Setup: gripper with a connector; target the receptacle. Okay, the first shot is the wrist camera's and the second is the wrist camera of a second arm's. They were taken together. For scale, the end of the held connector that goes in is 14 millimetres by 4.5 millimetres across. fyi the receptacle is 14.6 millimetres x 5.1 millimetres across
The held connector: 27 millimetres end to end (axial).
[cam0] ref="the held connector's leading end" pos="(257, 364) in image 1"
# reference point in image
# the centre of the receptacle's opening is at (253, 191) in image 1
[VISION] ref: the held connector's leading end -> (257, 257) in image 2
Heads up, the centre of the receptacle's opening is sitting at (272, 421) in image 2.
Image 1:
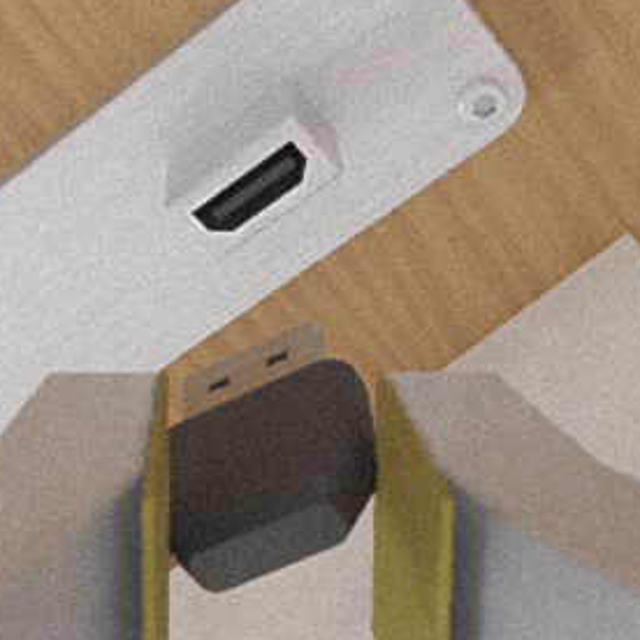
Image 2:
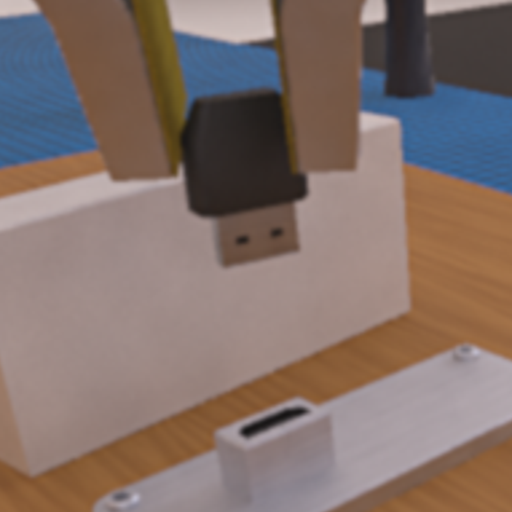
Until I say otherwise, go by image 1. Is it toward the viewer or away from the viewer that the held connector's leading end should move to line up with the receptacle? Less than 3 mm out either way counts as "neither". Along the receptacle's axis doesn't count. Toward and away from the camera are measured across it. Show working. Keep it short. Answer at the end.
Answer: Image 1: tip at (257, 364), receptacle at (253, 191)
Image 2: tip at (257, 257), receptacle at (272, 421)
Let g be the gap along the axis, d the offset away from image 1's camera, and s the offset to the right in image 1
s ≈ -0.8 mm
In image 1 it looks 16.7 mm out along the axis: 0.45 g + 0.89 d = 16.7
In image 2 it looks 27.7 mm out along the axis: 0.89 g + 0.45 d + 0.02 s = 27.7
Solving: g = 29.1 mm, d = 4.1 mm
Answer: Toward

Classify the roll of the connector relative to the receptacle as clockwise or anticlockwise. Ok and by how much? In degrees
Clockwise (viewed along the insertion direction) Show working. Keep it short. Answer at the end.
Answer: Across its tip, its midline runs from (194, 392) to (322, 334)
Matched to the receptacle, that would run from (201, 401) to (314, 325)
So it's rolled about 11° clockwise
Answer: Clockwise, 11 degrees

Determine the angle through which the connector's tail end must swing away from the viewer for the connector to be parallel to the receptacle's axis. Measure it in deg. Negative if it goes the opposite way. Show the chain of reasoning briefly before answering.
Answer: If it were straight, the connector would be seen about 34° from end-on
It's seen about 34° from end-on
Its tail end leans 34 - 34 = 0°
Answer: 0

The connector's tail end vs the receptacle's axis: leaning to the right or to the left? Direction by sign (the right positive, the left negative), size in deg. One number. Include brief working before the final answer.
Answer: Tip at (257, 364)
20 mm back along its center line: (265, 496)
If it were straight, that would be at (265, 496)
The difference has a component of 0.0 px to the left
At about 11.86 px/mm, that's 0.0 / 11.86 = 0.0 mm
Its tail end leans asin(0.0 / 20) = 0° that way
Answer: 0
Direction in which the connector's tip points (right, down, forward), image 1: [0.00, -0.49, 0.87]
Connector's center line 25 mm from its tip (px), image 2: (237, 104)
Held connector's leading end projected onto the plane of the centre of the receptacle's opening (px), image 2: (276, 410)
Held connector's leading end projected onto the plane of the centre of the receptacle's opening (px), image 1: (249, 223)
